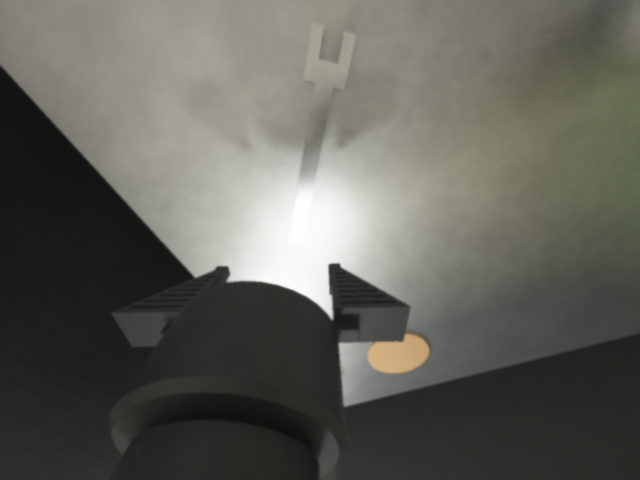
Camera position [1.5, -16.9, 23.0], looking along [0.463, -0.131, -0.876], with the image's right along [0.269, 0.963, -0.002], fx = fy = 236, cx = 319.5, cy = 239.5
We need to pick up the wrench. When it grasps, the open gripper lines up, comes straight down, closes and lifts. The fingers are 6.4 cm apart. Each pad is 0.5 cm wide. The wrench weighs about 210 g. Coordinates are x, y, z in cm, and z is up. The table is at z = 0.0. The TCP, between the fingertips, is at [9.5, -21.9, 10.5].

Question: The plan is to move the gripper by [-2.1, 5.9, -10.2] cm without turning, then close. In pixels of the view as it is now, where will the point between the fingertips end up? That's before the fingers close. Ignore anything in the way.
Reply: [345, 175]

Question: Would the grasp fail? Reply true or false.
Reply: true

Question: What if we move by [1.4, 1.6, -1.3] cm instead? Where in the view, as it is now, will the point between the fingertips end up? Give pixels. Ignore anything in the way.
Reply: [310, 268]

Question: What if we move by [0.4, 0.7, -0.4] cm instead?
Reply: [291, 267]

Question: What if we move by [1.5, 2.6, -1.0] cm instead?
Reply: [323, 268]

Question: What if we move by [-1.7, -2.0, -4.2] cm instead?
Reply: [255, 226]
